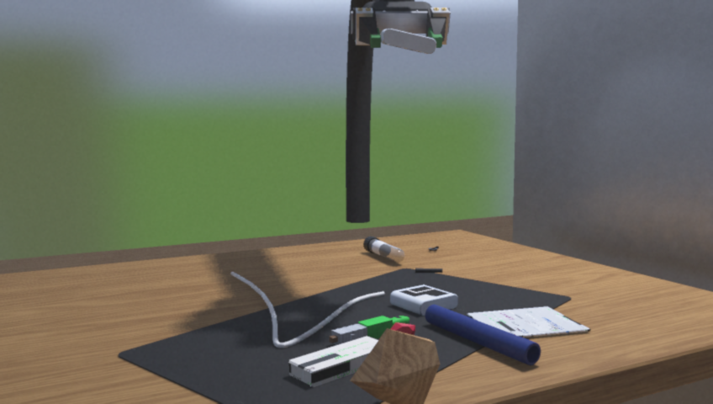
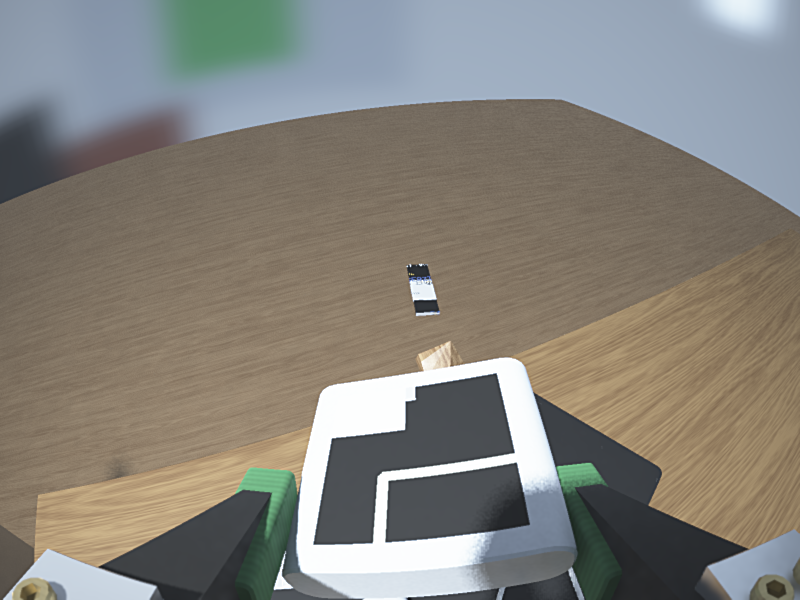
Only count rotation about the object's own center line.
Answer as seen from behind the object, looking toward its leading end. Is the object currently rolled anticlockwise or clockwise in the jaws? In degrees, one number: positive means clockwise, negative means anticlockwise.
-13
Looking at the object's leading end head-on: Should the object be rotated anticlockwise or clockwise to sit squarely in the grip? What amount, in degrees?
Anticlockwise, 13°
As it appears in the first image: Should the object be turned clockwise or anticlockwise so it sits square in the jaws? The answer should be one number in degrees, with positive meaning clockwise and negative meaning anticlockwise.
-13
